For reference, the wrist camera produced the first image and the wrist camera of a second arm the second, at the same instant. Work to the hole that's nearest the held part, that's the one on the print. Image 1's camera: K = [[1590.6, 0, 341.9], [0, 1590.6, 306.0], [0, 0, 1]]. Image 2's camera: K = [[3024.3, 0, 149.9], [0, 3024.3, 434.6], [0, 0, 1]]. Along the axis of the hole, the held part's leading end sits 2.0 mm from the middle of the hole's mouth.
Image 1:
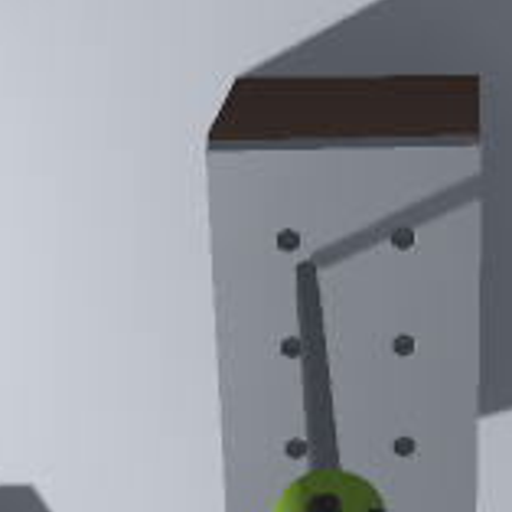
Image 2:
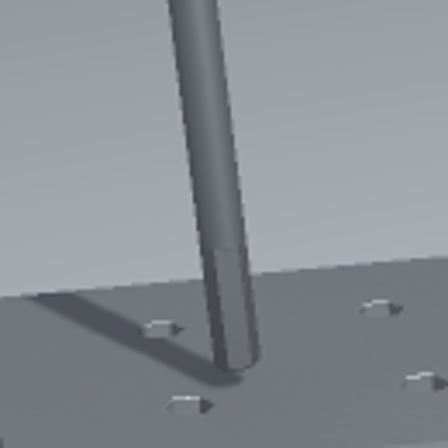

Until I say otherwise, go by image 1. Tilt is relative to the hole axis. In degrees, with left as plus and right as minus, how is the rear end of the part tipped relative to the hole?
-2°

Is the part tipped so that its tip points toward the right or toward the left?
Its tip points toward the left.

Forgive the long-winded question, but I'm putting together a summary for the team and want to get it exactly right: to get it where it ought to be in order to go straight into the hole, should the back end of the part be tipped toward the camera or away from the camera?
Away

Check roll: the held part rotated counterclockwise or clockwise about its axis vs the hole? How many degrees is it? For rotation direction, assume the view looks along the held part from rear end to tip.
Can't tell exactly from this view: probably between 26° clockwise and 7° counterclockwise. A closer look or another angle would help.

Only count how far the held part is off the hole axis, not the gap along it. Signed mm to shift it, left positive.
2.9 mm

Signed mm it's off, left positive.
-2.9 mm

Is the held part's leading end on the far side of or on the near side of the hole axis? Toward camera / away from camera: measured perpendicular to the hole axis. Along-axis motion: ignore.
far side

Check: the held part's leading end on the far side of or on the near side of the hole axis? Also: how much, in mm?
4.0 mm to the far side
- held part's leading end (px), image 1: [305, 270]
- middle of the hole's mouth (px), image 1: [288, 240]
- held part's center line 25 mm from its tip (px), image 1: [310, 323]
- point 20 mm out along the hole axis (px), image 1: [285, 288]
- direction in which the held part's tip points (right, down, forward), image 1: [-0.05, -0.33, 0.94]
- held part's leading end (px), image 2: [238, 365]
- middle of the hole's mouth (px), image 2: [189, 405]
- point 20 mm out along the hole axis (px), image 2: [175, 156]
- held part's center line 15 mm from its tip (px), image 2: [214, 179]
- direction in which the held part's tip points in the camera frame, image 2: [0.13, 0.94, 0.33]
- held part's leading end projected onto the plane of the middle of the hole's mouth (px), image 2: [239, 388]
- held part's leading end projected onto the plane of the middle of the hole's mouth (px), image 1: [306, 265]

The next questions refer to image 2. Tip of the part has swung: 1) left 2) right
2

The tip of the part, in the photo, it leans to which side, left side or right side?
right
